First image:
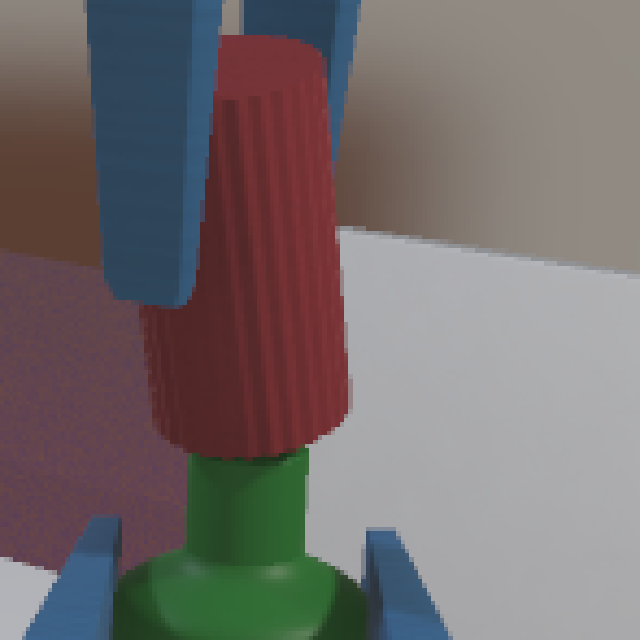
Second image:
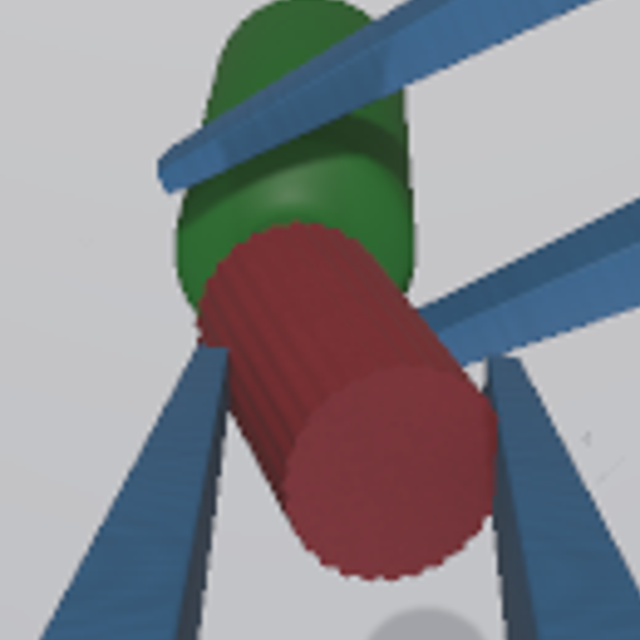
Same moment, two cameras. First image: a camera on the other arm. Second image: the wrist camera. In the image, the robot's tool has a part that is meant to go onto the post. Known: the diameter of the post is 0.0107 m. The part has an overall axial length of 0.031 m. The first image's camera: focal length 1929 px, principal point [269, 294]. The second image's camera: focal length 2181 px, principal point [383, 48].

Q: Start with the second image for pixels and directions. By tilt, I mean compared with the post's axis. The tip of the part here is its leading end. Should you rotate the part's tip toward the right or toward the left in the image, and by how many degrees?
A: Toward the right, 16°
